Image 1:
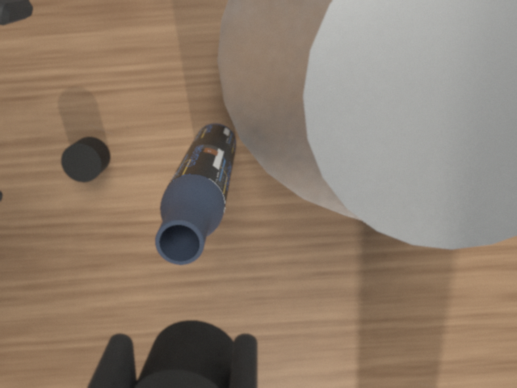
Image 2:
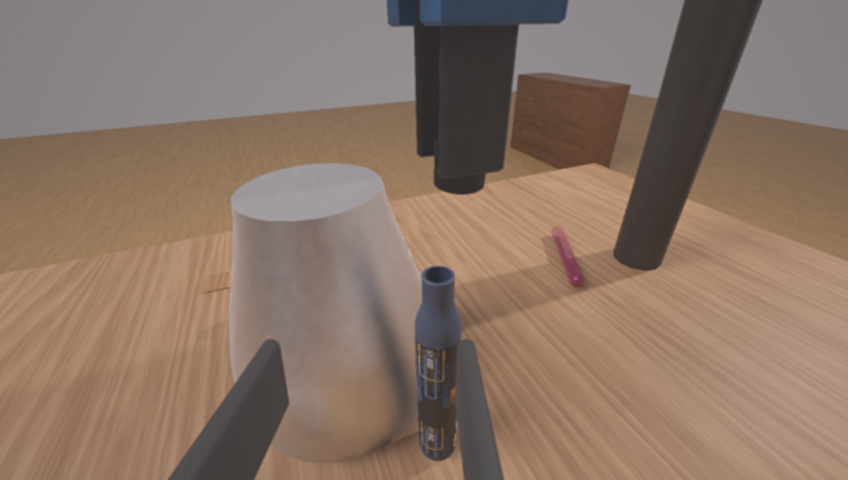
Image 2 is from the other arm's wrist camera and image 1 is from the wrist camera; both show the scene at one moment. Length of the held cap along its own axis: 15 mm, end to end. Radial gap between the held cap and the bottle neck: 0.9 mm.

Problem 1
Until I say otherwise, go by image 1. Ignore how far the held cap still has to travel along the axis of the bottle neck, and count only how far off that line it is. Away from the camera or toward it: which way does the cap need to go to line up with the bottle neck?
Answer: toward
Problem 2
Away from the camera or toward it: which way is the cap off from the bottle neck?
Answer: away
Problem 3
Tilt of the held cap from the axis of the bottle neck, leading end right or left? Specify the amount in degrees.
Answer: 4 degrees right
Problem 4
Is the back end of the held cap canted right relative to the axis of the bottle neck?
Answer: No
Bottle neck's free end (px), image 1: [179, 243]
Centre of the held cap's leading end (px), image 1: [195, 357]
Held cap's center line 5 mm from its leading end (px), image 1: [191, 373]
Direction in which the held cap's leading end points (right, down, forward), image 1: [0.07, -0.35, 0.94]
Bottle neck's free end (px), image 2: [438, 274]
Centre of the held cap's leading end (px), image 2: [458, 183]
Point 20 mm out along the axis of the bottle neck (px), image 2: [438, 229]
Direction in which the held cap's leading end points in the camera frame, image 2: [-0.02, 0.82, 0.57]
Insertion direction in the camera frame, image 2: [0.02, 0.86, 0.52]
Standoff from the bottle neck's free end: 32.9 mm
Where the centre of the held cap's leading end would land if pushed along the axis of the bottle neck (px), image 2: [456, 258]
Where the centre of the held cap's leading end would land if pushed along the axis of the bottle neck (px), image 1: [210, 279]
